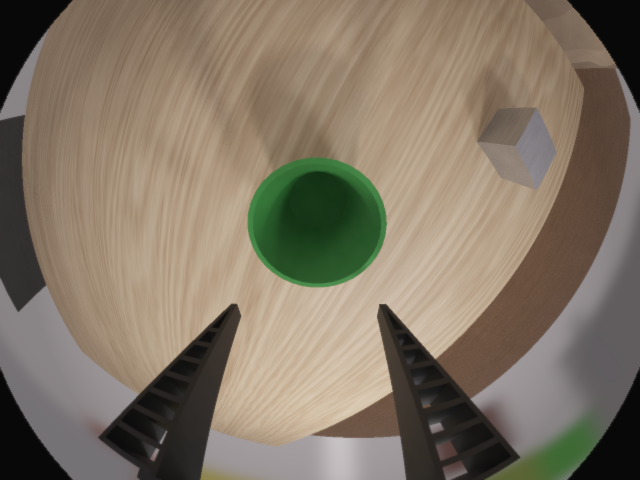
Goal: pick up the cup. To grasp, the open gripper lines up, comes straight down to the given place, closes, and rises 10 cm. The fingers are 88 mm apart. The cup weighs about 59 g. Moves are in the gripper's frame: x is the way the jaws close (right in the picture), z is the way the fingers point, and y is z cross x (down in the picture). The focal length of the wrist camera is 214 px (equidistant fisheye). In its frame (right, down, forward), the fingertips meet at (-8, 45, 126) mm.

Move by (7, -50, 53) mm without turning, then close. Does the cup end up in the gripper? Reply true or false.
true

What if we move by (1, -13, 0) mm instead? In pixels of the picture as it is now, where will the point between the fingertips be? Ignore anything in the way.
(307, 296)

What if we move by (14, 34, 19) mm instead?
(328, 326)

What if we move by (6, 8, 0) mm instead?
(318, 321)

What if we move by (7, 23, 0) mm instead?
(319, 336)
